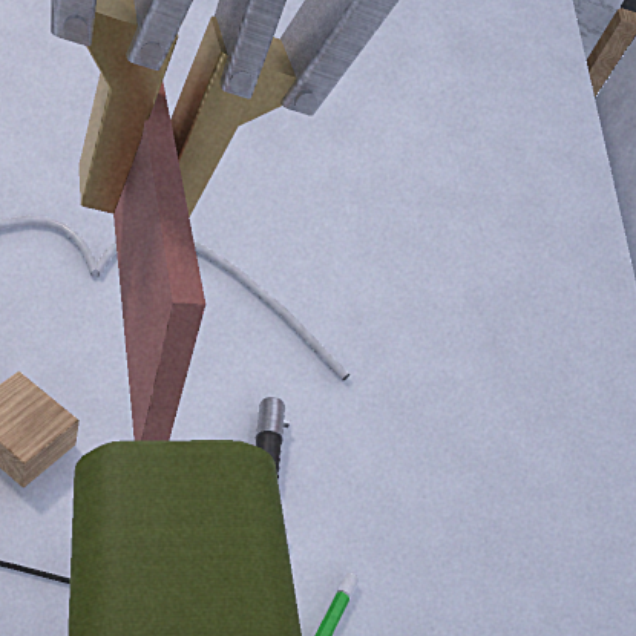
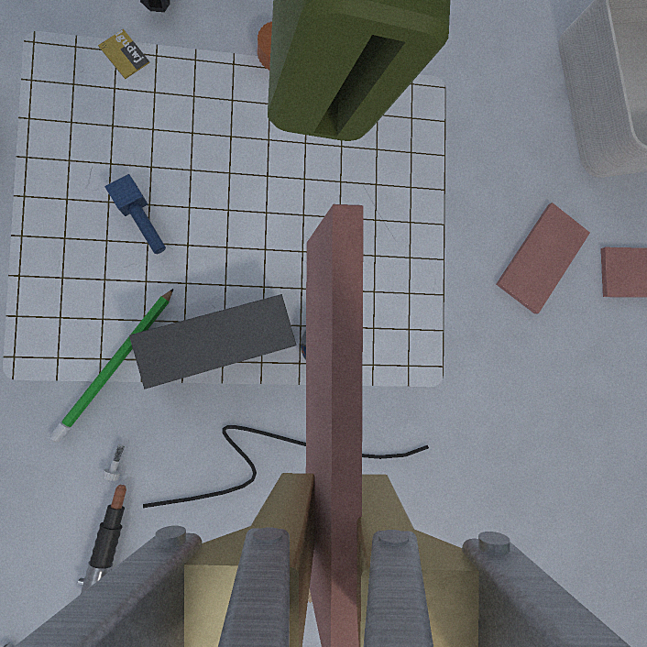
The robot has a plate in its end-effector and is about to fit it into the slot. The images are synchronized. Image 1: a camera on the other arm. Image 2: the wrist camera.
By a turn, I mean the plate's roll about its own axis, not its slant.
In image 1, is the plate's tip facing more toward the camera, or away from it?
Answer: Toward
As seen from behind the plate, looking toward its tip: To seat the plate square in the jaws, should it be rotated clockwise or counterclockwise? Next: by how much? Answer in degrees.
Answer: 10° counterclockwise
